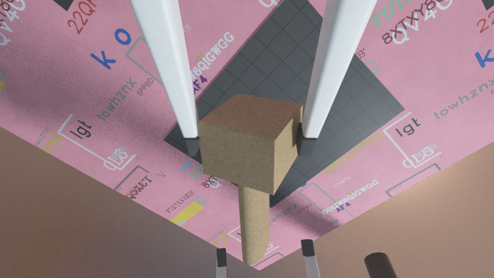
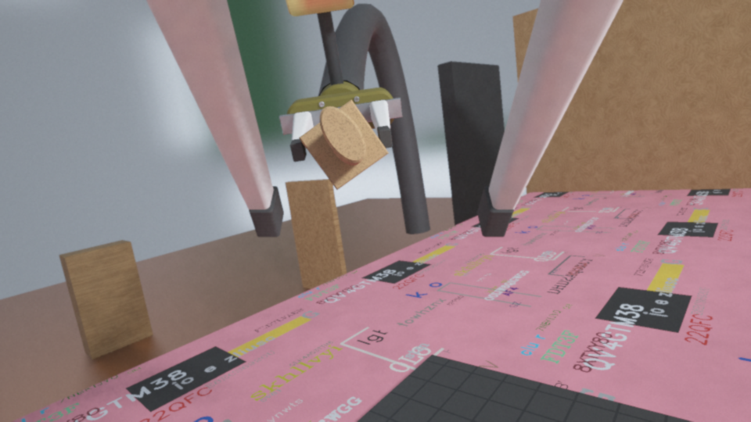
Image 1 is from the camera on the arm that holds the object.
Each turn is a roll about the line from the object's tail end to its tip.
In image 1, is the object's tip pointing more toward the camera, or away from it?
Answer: Away
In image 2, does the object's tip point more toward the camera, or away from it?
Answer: Toward
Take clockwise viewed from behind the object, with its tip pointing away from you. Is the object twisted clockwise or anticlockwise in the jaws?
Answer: Clockwise
